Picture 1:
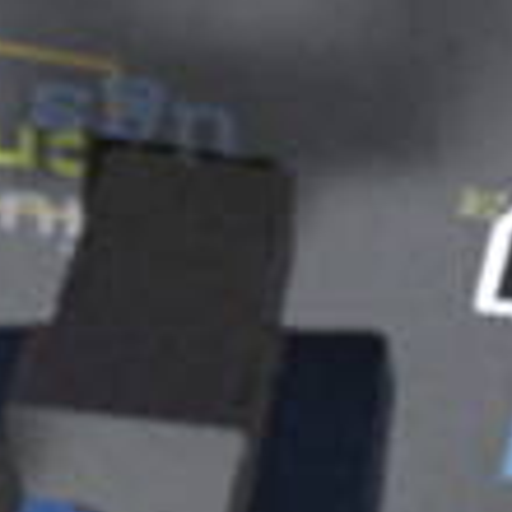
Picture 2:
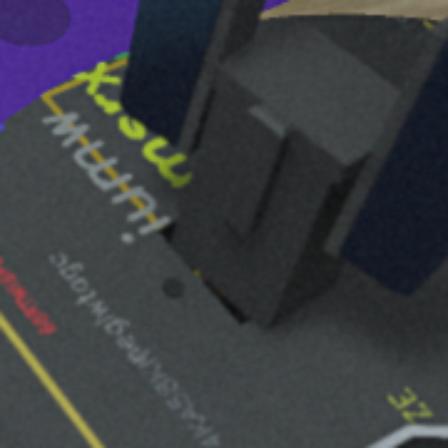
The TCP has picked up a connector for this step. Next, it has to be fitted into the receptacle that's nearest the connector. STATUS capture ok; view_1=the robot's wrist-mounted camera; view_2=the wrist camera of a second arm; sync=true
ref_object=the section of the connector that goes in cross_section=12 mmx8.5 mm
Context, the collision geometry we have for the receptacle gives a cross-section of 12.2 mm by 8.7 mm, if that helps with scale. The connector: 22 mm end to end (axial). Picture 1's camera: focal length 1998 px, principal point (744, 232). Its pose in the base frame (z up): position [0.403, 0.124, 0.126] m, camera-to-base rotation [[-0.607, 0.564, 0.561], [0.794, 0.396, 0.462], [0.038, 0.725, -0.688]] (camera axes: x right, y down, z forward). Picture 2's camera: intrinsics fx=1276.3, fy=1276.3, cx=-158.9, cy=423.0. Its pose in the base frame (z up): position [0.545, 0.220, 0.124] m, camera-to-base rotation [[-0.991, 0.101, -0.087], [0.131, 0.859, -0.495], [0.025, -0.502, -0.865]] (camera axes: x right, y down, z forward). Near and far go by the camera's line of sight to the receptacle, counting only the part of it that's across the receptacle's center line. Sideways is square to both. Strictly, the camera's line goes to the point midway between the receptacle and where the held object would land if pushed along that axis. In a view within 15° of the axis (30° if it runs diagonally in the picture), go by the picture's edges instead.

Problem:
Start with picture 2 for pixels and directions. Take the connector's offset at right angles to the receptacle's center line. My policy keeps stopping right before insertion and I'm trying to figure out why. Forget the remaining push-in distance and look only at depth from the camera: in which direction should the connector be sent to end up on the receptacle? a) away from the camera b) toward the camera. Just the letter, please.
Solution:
a
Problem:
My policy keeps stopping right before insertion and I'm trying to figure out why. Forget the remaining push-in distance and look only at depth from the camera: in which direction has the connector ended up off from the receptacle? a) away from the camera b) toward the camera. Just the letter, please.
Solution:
b
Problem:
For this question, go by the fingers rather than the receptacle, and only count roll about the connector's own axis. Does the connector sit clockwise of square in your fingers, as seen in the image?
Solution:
Yes
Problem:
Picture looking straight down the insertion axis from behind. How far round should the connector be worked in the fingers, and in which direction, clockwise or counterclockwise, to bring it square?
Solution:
8° counterclockwise
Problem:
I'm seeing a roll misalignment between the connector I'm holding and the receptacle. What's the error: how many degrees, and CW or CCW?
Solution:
6° CCW
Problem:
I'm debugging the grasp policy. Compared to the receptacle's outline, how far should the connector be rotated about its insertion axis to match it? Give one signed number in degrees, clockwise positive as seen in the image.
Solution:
6°
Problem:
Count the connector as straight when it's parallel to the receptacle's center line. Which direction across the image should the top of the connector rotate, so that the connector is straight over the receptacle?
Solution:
Right
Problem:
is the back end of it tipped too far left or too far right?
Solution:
left
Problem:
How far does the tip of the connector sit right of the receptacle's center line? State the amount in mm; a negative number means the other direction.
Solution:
+1.6
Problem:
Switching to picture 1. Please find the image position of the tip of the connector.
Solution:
(205, 202)
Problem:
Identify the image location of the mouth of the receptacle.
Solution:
(177, 191)
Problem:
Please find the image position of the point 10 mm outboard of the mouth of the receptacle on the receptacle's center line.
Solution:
(153, 304)
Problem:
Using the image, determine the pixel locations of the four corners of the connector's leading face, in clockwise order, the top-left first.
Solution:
(108, 144), (296, 169), (296, 255), (117, 233)
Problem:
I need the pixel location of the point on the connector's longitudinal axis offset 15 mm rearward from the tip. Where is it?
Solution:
(154, 378)
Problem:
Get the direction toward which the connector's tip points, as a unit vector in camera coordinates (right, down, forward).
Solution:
[0.02, -0.73, 0.68]
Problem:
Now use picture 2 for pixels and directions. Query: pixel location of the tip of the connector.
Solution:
(250, 268)
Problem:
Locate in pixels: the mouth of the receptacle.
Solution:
(235, 257)
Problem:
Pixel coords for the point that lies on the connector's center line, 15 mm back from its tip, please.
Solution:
(296, 149)
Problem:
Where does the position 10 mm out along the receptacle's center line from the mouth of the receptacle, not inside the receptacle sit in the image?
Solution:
(270, 184)
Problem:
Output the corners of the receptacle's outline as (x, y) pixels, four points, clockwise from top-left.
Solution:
(156, 229), (230, 194), (316, 286), (240, 325)
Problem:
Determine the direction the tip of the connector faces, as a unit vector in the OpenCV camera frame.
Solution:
[0.02, 0.53, 0.84]
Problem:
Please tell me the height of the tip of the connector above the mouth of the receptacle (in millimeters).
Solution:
0.6
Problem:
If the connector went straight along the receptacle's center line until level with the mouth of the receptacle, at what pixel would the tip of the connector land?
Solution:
(248, 272)
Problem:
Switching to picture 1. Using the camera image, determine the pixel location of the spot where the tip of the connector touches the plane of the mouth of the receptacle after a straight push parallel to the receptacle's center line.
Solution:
(206, 196)
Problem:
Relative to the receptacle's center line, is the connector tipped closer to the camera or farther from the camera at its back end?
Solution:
Farther
